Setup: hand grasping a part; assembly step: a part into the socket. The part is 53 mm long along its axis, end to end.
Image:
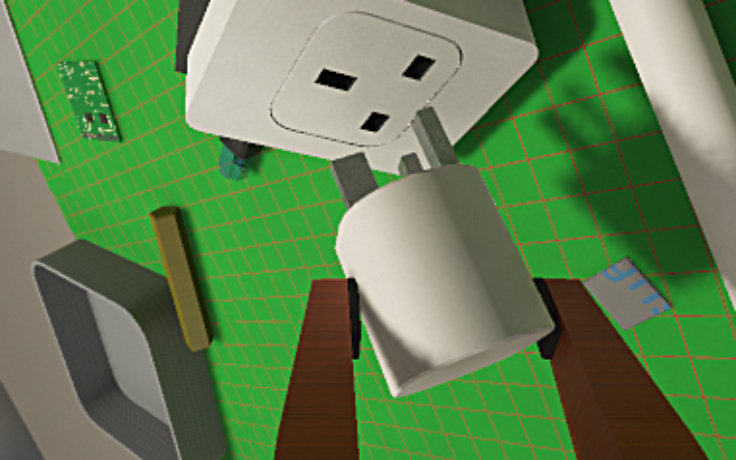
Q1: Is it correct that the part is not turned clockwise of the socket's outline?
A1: Yes
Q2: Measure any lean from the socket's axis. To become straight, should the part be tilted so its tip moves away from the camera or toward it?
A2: It should be tilted so its tip moves away from the camera.
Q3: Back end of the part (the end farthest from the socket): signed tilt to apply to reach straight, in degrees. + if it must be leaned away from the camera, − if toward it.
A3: -12°
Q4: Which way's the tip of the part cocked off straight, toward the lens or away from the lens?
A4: Toward
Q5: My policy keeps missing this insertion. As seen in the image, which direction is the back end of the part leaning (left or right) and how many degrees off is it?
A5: Right, 14 degrees
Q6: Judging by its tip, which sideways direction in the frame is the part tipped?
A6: Left
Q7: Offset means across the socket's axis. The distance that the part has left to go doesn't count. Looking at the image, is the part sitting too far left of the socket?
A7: No
